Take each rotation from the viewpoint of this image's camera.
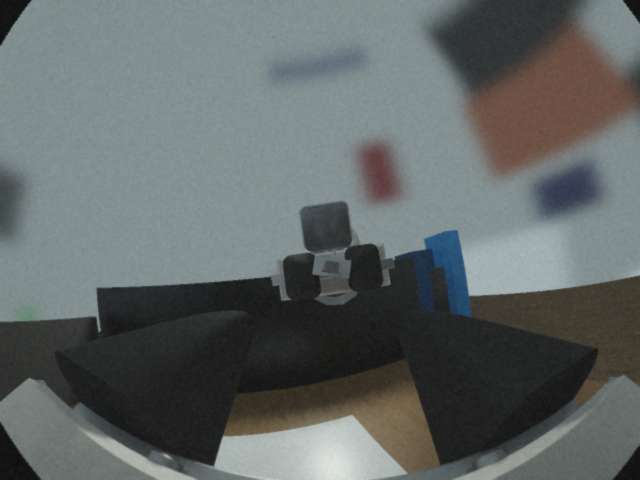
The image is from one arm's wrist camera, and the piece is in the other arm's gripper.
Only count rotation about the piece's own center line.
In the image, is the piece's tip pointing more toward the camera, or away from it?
toward
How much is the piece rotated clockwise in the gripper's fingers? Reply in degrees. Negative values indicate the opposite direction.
16
